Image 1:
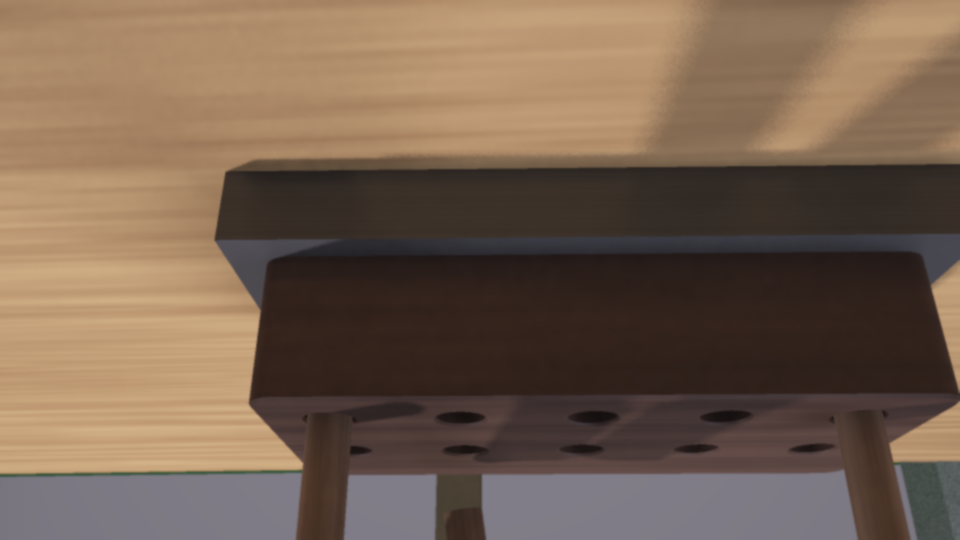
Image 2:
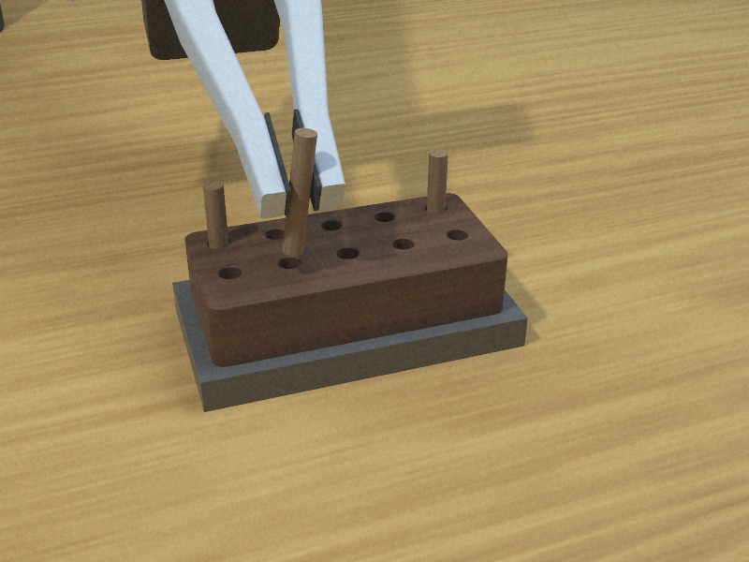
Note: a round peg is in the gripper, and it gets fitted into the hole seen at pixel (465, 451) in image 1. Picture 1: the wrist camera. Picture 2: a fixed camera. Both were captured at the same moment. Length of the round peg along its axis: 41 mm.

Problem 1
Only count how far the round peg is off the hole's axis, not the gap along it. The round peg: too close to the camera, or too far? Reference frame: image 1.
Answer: Too far

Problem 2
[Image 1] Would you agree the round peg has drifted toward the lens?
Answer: No

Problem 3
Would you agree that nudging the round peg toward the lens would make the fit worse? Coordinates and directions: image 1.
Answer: No

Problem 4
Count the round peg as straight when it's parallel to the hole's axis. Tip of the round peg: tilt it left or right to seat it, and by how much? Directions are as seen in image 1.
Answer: Right by 8°
